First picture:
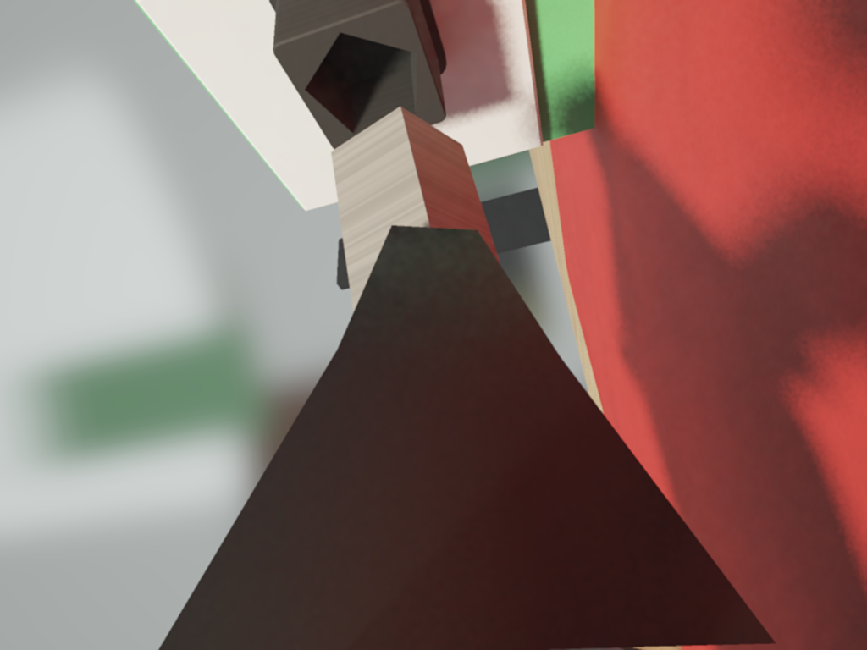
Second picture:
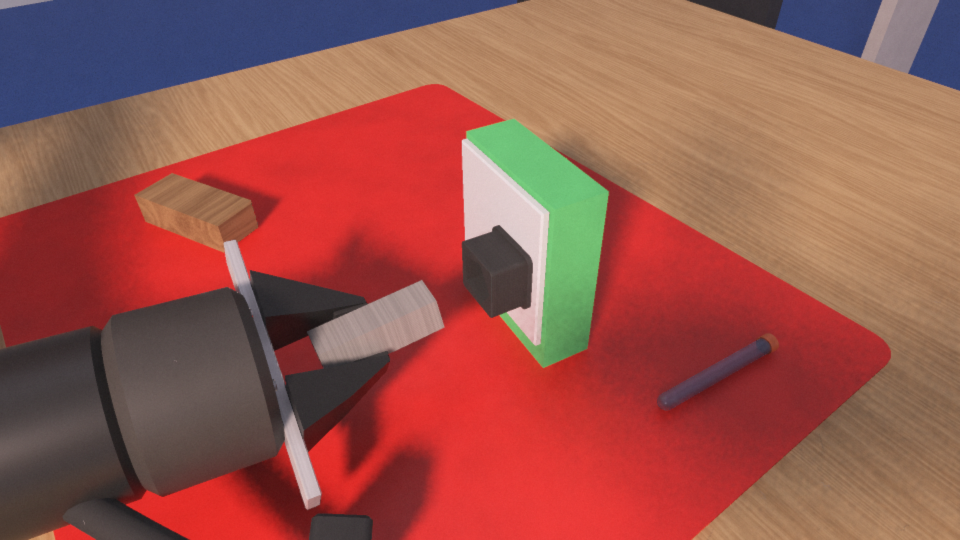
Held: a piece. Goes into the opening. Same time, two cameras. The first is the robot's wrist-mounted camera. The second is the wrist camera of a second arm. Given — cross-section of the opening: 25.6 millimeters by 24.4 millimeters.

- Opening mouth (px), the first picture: [366, 87]
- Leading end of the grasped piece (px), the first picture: [397, 164]
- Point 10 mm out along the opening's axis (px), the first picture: [368, 119]
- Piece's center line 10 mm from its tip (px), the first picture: [405, 202]
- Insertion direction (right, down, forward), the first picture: [-0.09, -0.89, 0.45]
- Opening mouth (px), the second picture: [476, 279]
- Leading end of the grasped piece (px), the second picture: [431, 304]
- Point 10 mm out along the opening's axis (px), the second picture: [458, 286]
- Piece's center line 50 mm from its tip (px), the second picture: [335, 349]
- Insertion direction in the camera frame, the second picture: [0.88, -0.32, 0.36]
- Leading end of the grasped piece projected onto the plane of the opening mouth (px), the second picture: [476, 288]
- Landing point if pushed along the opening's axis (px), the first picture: [390, 79]
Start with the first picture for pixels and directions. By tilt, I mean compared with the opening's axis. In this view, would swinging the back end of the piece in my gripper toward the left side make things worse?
No
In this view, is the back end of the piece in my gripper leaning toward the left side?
No
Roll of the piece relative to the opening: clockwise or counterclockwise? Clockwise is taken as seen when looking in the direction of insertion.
Clockwise
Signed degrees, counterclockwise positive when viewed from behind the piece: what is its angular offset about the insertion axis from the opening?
-22
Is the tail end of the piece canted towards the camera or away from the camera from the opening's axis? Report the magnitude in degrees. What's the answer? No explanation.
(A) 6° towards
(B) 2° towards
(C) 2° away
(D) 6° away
B
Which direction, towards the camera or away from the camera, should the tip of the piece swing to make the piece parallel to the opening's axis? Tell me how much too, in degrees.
Towards, 2°
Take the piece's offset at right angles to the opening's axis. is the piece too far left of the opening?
no
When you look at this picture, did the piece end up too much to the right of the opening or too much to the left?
right
